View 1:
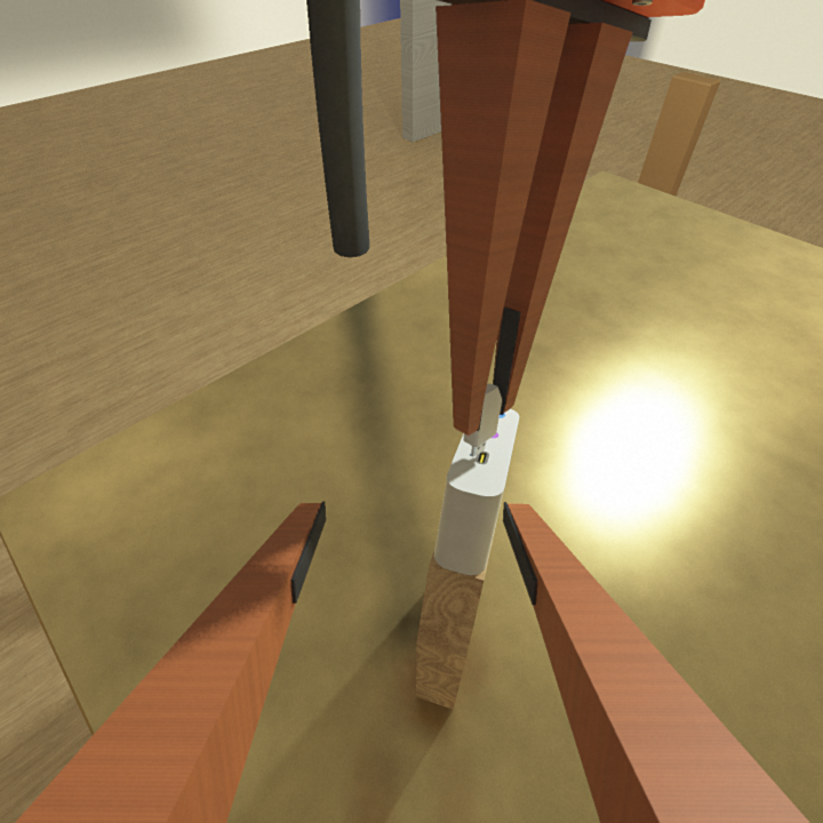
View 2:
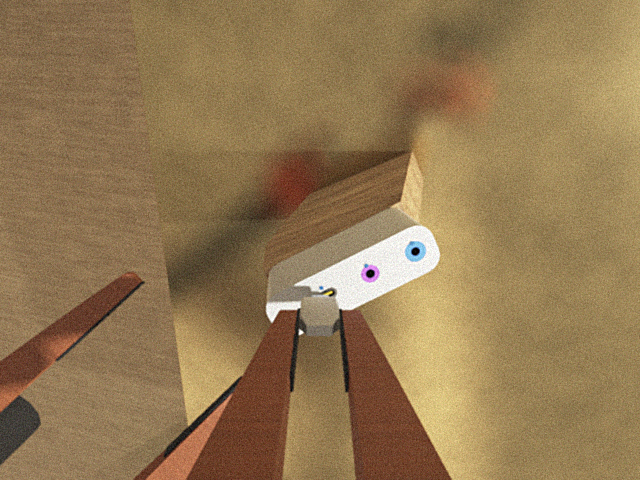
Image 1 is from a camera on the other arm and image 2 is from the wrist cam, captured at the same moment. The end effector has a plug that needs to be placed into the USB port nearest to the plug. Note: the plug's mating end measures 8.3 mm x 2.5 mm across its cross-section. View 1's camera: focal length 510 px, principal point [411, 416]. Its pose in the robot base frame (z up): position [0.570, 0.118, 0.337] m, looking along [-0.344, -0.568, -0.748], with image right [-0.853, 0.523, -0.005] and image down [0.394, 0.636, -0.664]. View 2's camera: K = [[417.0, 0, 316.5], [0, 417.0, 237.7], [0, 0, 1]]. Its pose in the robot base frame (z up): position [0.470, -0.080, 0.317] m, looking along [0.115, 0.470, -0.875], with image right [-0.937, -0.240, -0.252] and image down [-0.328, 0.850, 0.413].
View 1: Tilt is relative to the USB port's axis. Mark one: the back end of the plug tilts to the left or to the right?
left

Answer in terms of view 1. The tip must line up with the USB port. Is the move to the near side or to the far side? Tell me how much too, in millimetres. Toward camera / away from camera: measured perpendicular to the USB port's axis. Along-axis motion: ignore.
far side, 2 mm

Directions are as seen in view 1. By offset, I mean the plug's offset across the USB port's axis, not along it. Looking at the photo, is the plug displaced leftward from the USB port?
Yes

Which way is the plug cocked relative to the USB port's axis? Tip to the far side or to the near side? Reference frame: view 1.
far side

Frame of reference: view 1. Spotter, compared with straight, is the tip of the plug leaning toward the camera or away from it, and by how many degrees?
Away from the camera, 5°

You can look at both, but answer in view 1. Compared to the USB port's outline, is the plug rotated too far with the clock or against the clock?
with

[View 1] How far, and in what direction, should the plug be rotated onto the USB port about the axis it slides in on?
26 degrees counterclockwise
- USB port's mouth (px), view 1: [482, 457]
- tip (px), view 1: [477, 451]
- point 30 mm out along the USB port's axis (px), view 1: [495, 391]
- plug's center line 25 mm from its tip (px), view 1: [485, 398]
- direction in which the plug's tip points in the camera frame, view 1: [-0.05, 0.85, 0.53]
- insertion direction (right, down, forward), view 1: [-0.10, 0.88, 0.46]
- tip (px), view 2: [319, 297]
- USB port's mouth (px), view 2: [325, 295]
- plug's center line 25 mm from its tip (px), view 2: [319, 325]
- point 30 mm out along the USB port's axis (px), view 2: [334, 328]
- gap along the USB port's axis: 3 mm
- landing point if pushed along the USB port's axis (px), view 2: [318, 294]
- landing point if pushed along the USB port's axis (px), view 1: [476, 459]
